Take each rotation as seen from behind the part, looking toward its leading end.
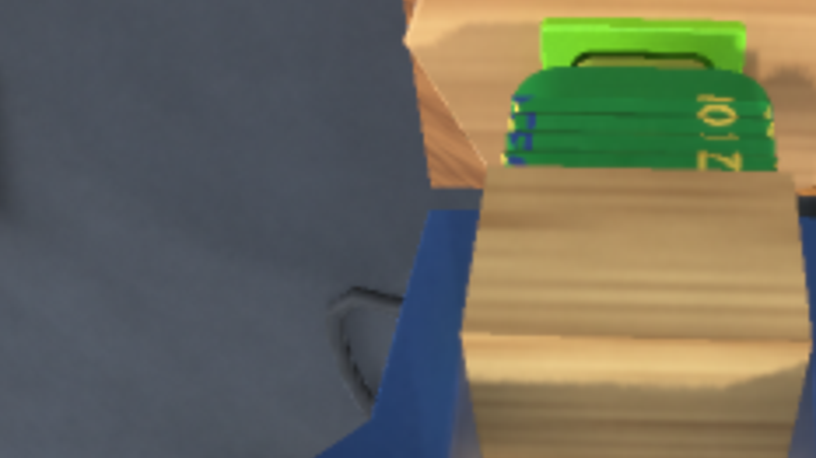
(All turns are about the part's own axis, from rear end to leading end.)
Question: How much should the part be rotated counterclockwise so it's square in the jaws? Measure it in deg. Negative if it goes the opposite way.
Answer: 0.0
